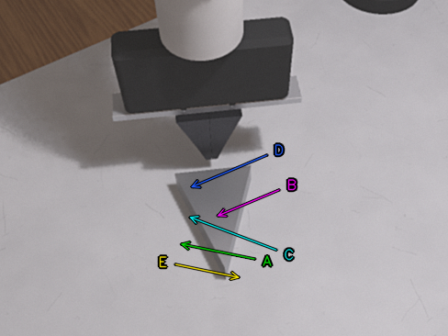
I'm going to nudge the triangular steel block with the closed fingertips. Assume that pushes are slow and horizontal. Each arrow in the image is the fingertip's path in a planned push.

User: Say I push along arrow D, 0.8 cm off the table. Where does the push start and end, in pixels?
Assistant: From (266, 155) to (192, 186)

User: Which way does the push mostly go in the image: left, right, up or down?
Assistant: left

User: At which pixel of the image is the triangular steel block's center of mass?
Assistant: (217, 207)

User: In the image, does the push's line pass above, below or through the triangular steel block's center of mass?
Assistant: Above it

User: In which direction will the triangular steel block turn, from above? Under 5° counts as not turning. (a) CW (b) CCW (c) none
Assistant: b
